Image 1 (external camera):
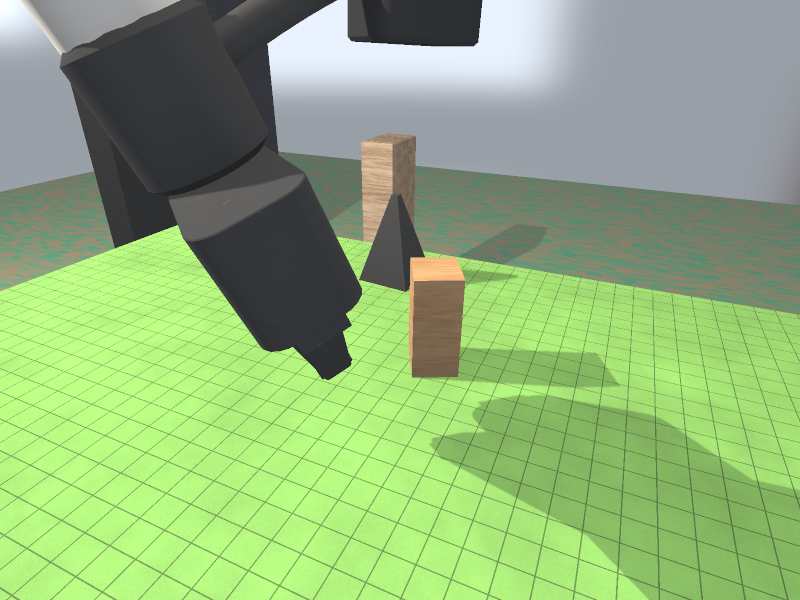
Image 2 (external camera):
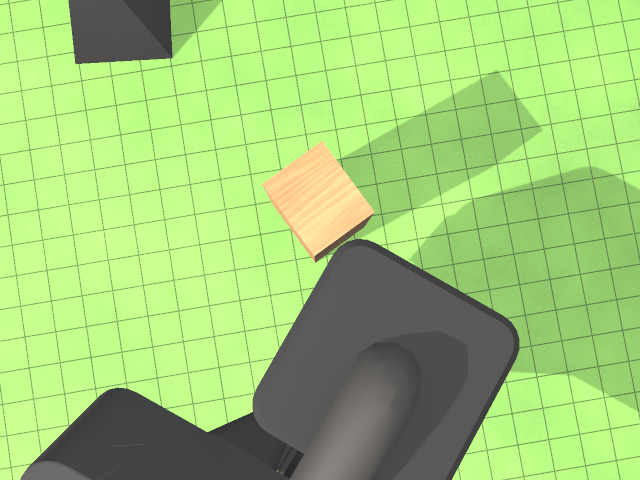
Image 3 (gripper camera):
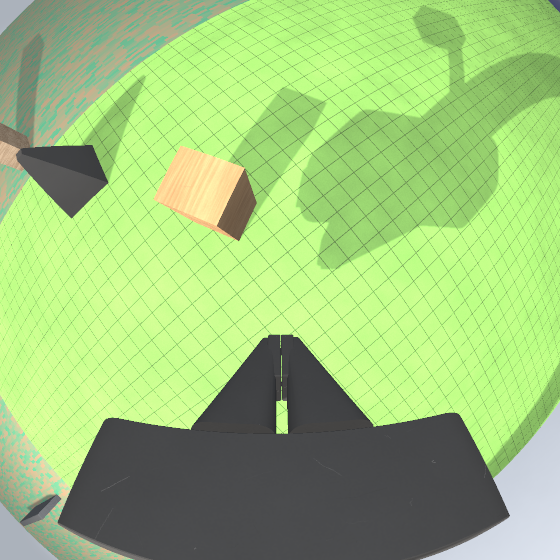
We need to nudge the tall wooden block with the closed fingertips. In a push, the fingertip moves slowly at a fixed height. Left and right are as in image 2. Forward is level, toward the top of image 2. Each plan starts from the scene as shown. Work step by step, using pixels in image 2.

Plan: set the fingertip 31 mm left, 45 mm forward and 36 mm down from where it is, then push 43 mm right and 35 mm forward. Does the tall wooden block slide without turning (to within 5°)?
Center of mass: [318, 208]
Path: [237, 304] to [330, 229]
Looking along the push, its line passes 9 mm right of the center of mass.
Pushing on the right turns it counterclockwise.
Answer: No.

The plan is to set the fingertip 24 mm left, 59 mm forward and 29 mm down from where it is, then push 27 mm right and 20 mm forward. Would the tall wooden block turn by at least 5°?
Center of mass: [318, 208]
Path: [251, 276] to [310, 233]
Looking along the push, its line passes 6 mm right of the center of mass.
Pushing on the right turns it counterclockwise.
Answer: Yes.
